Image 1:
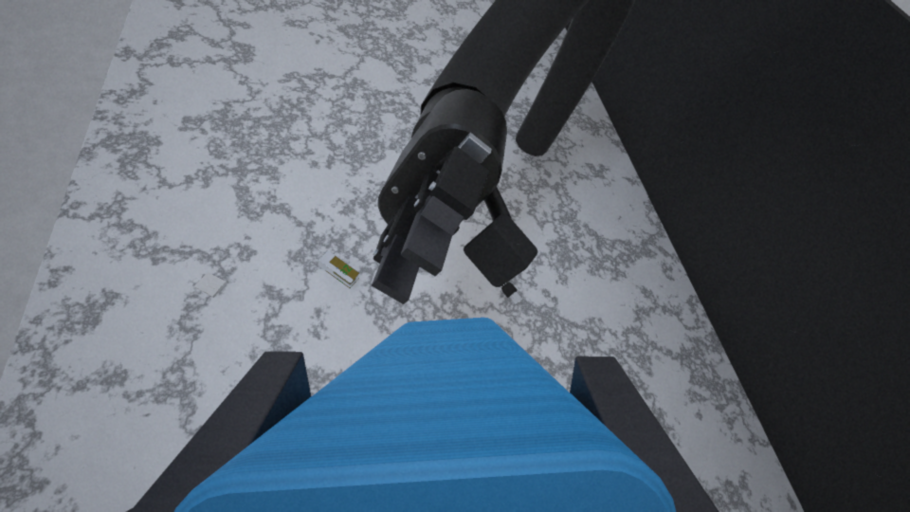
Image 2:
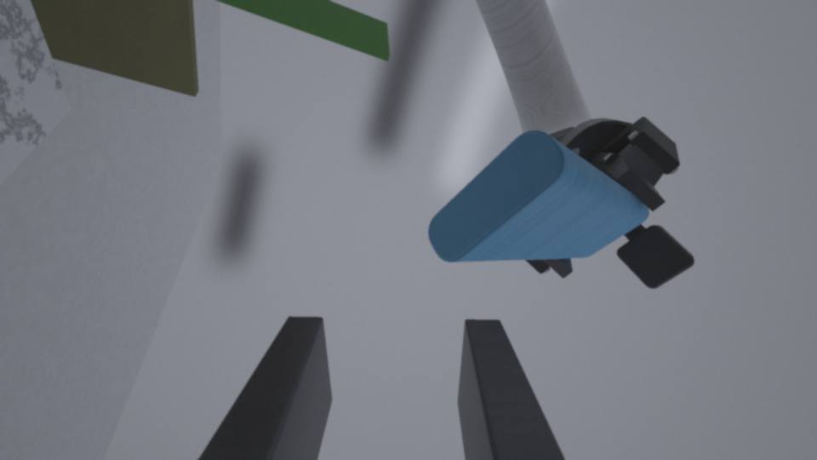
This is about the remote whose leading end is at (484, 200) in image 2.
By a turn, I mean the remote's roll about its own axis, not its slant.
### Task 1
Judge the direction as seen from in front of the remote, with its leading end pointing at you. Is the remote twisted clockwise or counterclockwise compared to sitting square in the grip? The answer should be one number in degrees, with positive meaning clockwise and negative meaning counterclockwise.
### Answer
4
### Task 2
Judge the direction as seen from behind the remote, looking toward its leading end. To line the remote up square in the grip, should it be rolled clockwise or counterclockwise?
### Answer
clockwise
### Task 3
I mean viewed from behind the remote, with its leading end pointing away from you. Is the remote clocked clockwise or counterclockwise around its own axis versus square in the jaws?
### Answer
counterclockwise
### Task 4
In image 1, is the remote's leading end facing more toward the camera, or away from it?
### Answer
away
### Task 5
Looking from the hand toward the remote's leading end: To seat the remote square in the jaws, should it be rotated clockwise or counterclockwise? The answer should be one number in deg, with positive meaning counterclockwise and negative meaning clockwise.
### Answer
-4
